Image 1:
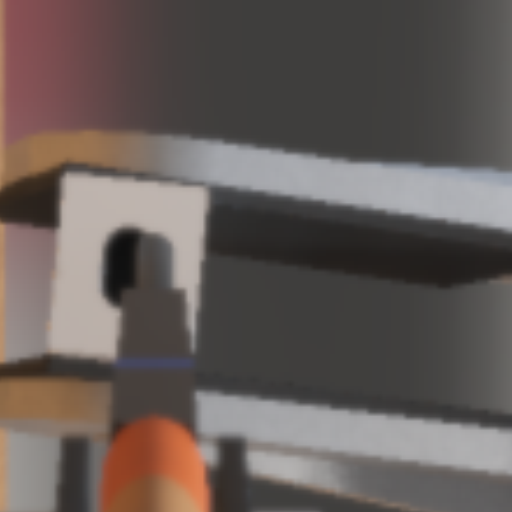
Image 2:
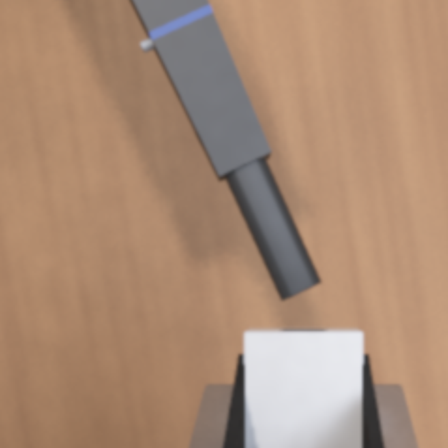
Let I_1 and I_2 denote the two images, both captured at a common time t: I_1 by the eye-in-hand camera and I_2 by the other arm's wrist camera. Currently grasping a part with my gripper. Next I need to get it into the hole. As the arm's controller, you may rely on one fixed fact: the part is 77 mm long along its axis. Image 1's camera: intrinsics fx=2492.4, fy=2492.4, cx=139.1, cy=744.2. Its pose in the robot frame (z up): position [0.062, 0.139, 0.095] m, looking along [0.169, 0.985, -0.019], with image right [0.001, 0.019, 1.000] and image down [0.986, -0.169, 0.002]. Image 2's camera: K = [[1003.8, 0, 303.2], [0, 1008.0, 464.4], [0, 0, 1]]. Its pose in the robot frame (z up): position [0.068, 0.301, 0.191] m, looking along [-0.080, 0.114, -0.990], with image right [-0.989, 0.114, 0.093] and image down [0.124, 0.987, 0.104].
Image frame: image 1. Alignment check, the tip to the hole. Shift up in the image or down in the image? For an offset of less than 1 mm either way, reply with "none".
none

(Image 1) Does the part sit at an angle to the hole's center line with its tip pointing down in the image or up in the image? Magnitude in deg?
up, 25°

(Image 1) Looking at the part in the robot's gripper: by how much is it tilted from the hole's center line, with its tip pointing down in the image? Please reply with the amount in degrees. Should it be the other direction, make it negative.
-25

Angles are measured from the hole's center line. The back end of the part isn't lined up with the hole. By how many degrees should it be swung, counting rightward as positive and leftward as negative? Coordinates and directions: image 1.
+3°

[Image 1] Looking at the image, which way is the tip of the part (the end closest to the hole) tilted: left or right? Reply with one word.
right
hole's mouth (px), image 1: x=128, y=268
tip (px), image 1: x=154, y=265
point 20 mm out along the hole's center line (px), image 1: x=143, y=221
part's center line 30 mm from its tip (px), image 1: x=153, y=443
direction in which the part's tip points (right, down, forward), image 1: [0.01, -0.47, 0.88]
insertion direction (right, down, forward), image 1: [-0.05, -0.06, 1.00]
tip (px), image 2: x=301, y=292
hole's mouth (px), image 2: x=303, y=330
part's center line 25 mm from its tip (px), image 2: x=188, y=43
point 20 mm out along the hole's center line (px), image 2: x=303, y=117
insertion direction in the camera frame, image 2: [0.00, 0.99, 0.17]
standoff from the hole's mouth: 3.7 mm
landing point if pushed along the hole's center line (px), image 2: x=302, y=330
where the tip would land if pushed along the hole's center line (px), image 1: x=151, y=273

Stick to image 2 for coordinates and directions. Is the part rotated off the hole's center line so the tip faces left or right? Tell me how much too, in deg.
right, 25°

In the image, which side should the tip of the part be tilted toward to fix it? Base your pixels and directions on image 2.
Left
